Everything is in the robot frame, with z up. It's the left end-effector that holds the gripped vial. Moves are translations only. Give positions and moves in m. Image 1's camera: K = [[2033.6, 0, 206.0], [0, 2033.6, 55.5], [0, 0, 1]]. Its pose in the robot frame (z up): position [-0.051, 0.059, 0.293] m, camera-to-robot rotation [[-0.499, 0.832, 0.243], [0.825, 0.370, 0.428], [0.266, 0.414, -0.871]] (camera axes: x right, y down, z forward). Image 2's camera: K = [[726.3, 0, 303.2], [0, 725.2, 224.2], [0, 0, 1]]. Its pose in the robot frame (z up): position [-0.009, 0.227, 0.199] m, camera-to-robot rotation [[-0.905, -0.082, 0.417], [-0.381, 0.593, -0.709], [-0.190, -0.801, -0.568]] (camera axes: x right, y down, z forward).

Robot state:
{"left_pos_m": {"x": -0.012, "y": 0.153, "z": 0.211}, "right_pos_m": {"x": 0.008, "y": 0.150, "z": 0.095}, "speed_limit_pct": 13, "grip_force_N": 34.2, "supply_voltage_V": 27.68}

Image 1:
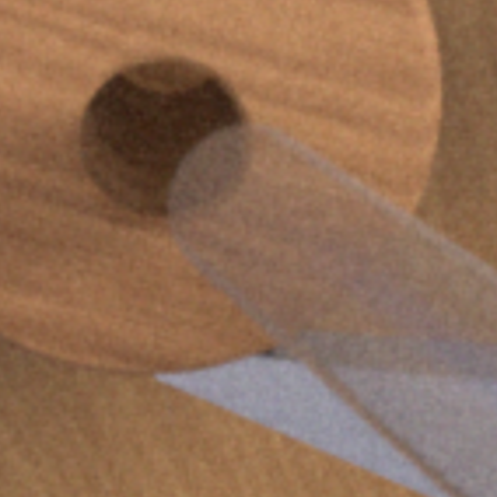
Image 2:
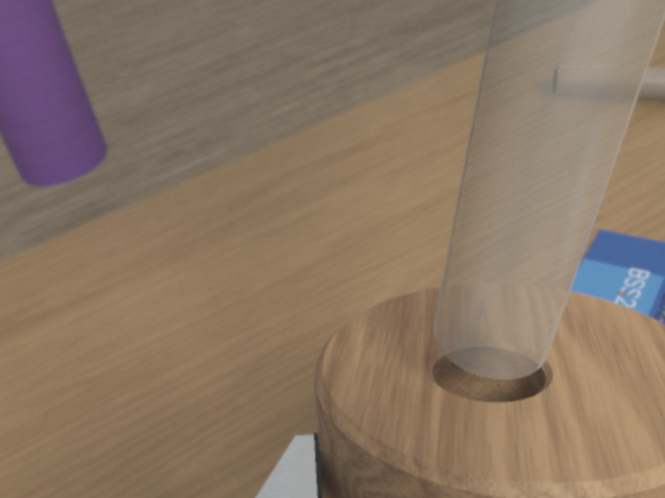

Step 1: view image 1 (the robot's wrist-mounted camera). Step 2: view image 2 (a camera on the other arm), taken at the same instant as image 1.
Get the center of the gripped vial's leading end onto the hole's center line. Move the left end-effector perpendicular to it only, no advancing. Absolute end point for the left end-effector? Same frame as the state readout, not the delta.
{"x": -0.010, "y": 0.145, "z": 0.208}
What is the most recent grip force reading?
34.2 N
